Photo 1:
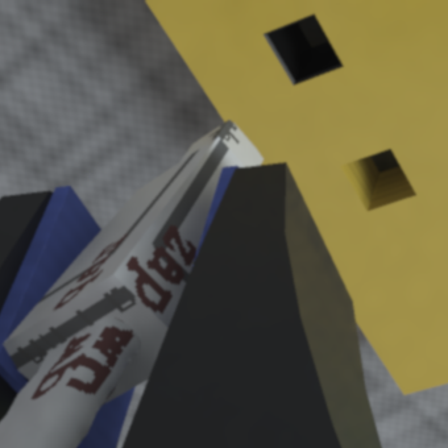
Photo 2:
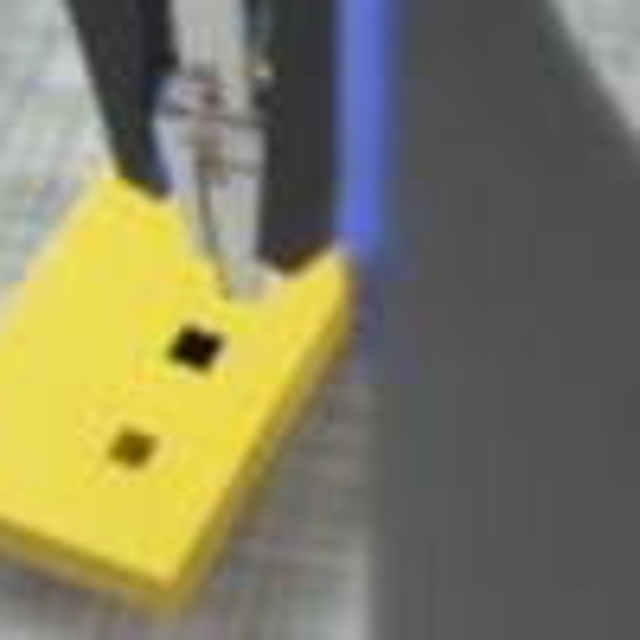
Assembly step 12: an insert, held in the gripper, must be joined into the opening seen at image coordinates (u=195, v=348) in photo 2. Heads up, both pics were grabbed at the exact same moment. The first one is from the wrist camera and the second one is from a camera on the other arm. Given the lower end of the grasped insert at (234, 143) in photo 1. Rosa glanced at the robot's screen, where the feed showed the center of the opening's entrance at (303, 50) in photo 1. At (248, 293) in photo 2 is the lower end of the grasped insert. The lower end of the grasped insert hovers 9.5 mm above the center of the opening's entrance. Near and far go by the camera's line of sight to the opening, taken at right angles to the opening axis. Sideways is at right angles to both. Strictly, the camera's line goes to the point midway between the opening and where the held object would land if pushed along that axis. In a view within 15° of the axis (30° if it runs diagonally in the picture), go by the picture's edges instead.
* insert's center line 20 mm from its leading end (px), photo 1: (147, 270)
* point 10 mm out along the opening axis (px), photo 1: (276, 104)
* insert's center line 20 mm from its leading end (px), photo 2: (232, 168)
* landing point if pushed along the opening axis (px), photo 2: (252, 351)
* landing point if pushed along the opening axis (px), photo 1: (262, 91)
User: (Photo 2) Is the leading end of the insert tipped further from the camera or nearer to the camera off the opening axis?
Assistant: further
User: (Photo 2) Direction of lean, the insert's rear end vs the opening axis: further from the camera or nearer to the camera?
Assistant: nearer
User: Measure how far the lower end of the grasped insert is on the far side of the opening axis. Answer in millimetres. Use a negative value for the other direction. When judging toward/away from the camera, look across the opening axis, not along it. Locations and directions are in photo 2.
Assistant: -1
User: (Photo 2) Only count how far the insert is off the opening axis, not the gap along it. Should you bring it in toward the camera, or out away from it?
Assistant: Out away from it
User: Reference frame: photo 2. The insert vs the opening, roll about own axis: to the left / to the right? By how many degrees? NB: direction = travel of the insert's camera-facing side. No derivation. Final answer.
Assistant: 11° right
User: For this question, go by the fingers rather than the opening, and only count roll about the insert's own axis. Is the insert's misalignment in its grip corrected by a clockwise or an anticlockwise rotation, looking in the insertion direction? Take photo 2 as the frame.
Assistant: Clockwise
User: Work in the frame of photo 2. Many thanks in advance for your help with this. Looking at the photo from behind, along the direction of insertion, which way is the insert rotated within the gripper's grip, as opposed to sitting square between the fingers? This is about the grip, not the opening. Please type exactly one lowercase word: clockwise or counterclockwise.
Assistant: counterclockwise
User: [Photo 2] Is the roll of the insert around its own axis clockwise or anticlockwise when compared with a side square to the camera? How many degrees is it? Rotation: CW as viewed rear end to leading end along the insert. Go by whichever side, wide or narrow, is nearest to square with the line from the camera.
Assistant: Hard to tell from this view: probably between 38° clockwise and 10° anticlockwise. A closer look or another angle would help.
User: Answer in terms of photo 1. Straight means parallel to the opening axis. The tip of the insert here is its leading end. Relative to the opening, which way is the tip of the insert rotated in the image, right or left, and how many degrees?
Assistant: Right, 3 degrees
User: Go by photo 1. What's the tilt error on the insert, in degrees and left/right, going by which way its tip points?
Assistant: 3° right
